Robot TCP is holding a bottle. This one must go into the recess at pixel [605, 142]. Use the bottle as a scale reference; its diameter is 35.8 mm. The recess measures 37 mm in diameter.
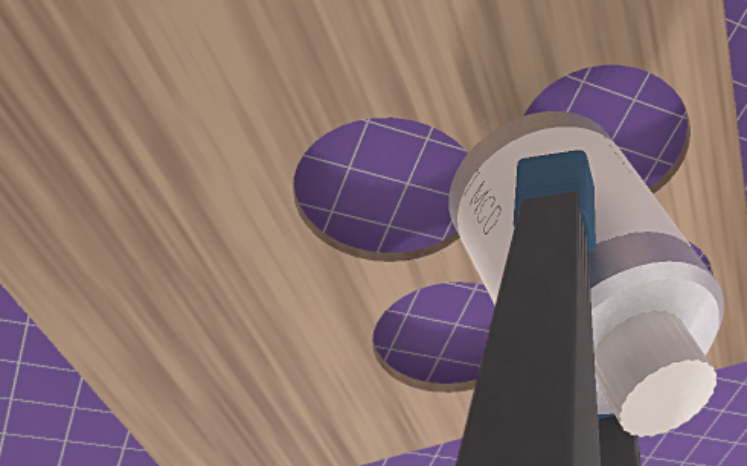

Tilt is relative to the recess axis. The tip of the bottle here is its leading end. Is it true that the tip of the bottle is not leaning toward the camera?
No

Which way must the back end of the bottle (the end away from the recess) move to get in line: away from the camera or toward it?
Toward it

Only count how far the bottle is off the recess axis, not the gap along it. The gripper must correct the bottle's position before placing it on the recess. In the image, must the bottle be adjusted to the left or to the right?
To the right

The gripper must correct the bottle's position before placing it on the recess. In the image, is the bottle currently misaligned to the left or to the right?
To the left

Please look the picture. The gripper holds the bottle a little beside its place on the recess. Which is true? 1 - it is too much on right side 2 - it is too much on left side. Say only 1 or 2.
2

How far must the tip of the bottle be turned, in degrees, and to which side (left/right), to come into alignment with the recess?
14 degrees, right

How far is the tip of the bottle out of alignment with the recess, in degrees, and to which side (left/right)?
14 degrees, left
